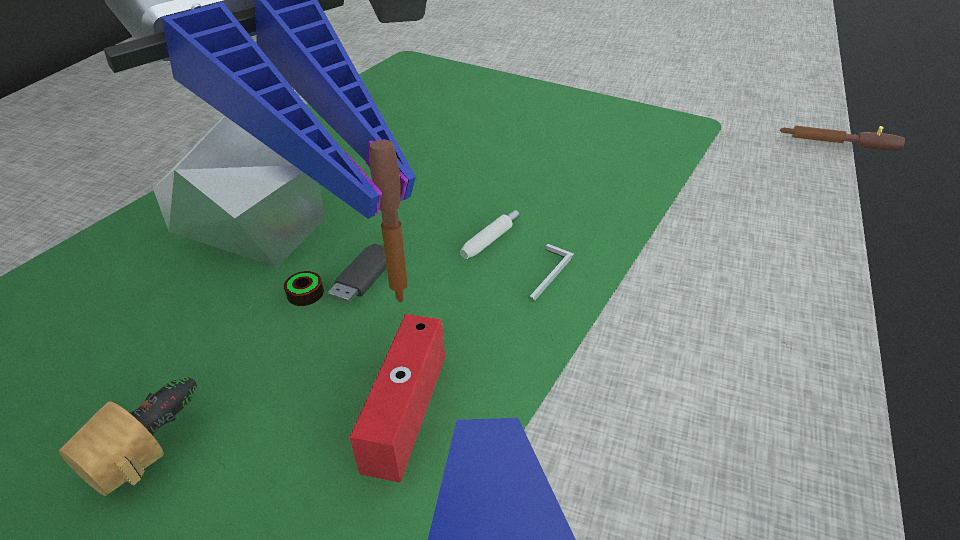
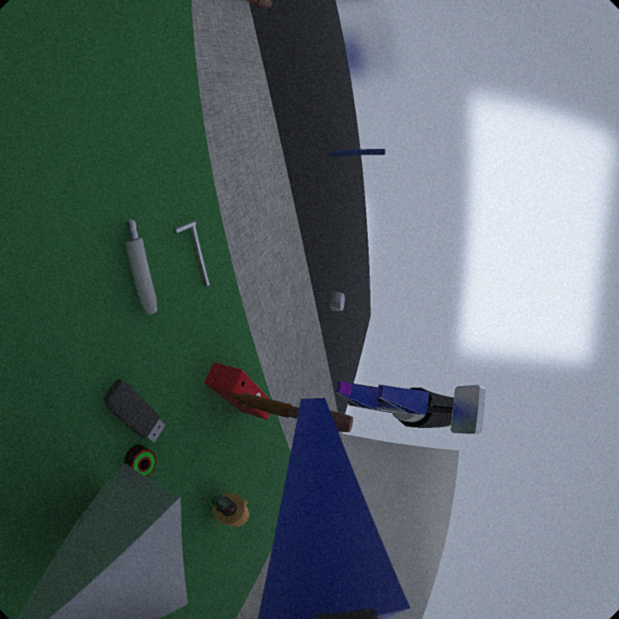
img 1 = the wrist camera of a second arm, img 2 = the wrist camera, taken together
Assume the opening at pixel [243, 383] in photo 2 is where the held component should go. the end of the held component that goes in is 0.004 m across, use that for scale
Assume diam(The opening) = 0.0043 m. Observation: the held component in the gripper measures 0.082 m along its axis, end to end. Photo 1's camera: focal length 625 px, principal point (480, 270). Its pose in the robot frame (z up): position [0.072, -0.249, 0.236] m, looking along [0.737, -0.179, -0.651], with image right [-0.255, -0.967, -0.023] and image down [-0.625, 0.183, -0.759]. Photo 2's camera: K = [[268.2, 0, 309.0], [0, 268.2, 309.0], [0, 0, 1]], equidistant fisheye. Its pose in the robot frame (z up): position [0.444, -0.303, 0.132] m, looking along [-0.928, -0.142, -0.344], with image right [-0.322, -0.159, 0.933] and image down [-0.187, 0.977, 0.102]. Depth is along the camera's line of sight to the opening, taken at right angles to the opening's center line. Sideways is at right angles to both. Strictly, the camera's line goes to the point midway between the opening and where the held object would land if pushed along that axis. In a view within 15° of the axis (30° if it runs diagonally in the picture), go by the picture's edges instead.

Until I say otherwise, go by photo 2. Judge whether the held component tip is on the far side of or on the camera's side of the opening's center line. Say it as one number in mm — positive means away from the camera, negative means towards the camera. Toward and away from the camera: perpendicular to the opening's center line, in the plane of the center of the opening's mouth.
-14.6

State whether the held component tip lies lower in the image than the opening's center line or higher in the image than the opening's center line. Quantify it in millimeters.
Lower, 10.0 mm

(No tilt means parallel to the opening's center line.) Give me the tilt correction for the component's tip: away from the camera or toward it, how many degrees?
Toward the camera, 3°

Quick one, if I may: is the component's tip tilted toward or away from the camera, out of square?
Away

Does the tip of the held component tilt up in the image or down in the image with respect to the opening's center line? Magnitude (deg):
Down, 1°

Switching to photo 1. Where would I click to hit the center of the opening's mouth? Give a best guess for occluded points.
(420, 326)

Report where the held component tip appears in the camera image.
(400, 301)

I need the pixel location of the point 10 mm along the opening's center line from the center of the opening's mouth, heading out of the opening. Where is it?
(418, 311)

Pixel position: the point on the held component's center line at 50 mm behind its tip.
(389, 212)

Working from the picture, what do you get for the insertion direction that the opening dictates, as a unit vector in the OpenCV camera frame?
[0.02, 0.76, 0.65]

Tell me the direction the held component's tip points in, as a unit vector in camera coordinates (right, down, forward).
[0.01, 0.79, 0.61]

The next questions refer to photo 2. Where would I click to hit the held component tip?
(232, 395)

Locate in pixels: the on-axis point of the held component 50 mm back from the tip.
(299, 413)

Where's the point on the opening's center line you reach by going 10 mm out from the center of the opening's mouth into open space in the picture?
(254, 387)

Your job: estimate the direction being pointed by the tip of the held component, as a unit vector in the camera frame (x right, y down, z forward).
[-0.92, -0.07, 0.39]

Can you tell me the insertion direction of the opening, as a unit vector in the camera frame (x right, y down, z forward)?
[-0.93, -0.10, 0.34]

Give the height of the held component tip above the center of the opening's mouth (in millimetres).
3.0 mm

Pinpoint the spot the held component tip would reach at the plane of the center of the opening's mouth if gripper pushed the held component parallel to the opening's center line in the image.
(228, 394)

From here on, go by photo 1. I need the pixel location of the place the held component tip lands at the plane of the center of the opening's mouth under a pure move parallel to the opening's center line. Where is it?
(401, 305)
